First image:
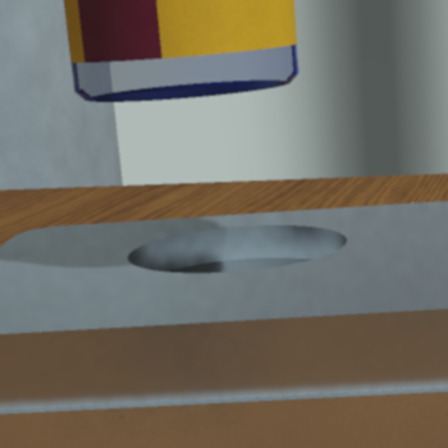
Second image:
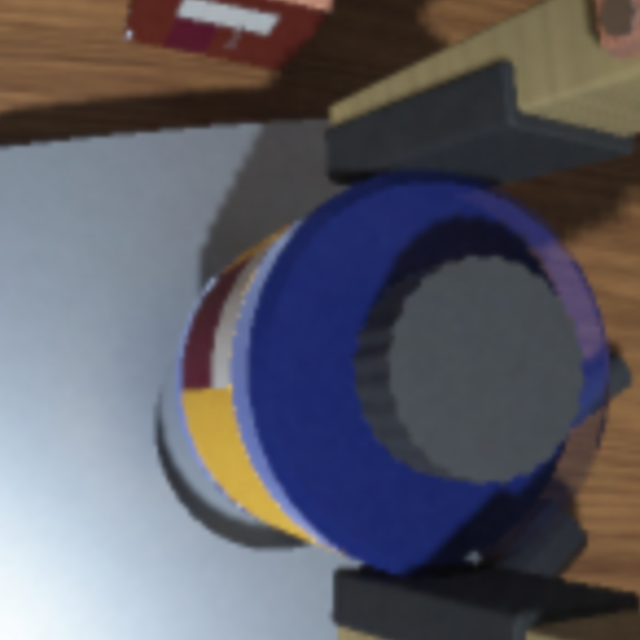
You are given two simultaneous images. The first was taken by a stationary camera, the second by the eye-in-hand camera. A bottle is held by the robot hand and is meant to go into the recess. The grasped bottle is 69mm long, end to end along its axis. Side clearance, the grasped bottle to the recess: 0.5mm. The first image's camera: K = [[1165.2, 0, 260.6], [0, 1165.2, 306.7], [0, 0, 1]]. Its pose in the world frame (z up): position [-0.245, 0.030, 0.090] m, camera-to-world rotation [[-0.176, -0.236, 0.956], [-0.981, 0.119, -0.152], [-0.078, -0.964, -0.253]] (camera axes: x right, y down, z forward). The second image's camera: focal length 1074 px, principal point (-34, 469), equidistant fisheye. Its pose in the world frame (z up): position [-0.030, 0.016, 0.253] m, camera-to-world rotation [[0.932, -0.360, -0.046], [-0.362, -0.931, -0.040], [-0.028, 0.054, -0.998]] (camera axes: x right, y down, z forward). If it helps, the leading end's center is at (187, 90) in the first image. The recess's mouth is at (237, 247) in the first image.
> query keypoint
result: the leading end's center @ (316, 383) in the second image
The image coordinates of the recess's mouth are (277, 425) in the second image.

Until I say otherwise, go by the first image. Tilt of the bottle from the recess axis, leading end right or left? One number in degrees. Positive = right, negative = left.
0

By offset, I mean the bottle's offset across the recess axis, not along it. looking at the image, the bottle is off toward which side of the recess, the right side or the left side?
the left side

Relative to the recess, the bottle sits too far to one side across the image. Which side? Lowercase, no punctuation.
left

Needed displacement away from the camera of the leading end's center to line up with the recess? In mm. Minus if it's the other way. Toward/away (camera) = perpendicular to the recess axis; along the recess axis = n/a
1.0
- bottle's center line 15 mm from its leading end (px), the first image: (181, 23)
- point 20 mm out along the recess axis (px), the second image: (304, 426)
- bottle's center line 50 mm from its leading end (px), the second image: (426, 374)
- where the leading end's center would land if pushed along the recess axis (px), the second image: (263, 387)
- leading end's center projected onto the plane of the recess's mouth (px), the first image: (202, 251)
